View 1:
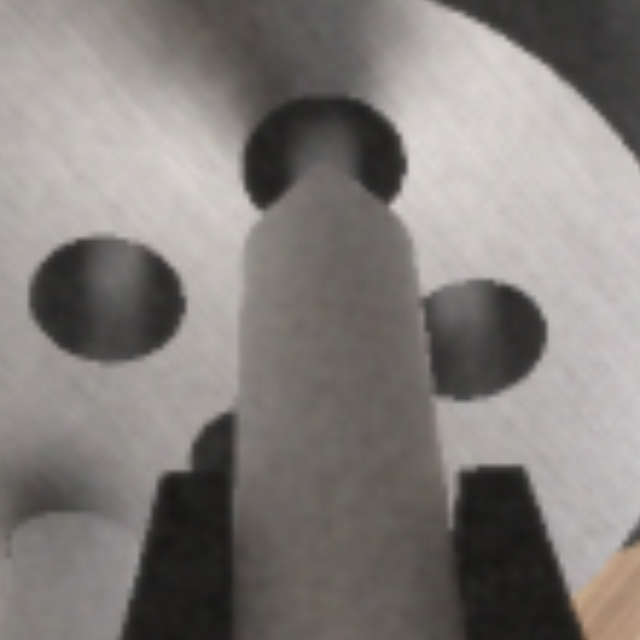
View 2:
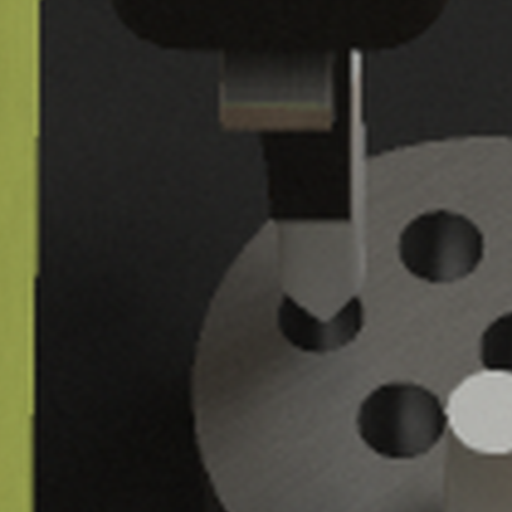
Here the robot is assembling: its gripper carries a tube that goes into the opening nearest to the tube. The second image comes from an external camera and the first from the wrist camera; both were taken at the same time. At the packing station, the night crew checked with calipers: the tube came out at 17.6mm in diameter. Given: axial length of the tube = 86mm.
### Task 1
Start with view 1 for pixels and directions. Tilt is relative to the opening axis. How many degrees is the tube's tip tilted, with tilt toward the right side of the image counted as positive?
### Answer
2°
